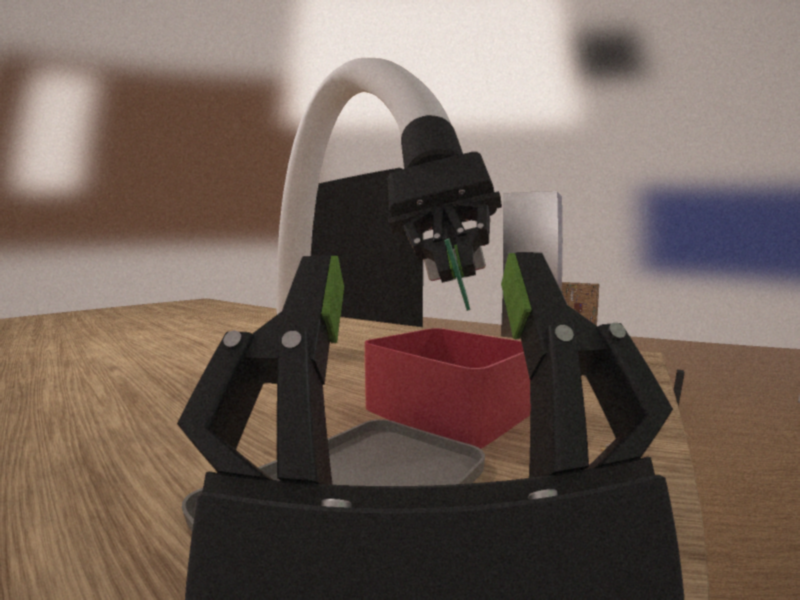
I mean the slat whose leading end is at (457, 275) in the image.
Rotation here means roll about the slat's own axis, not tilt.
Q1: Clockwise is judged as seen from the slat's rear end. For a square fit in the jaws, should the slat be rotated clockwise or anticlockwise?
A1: anticlockwise
